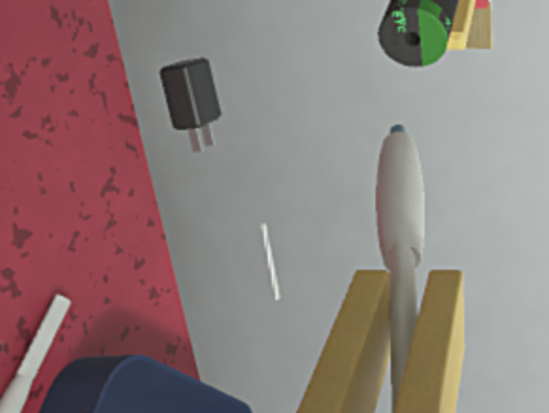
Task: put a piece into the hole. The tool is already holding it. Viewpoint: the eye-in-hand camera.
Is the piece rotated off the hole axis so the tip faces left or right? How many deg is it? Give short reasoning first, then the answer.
Tip at [397, 130]
50 mm back along its center line: [403, 314]
If it were straight, that would be at [341, 316]
The difference has a component of 59.3 px right
At about 5.87 px/mm, that's 59.3 / 5.87 = 10.1 mm
Its rear end leans asin(10.1 / 50) = 12° that way, so its tip points left
Answer: left, 12°

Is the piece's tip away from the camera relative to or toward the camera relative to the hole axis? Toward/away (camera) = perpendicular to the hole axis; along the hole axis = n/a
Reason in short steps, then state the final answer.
Tip at [397, 130], hole at [412, 39]
Gap along the axis ≈ 24.9 mm
Pushed straight in, it lands at [416, 69]
Its miss has a component of 27.5 px away from the camera
Scale that way ≈ 3.24 px/mm
Offset = 27.5 / 3.24 = 8.5 mm
Answer: away

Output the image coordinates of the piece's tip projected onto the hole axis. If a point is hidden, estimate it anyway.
[392, 98]
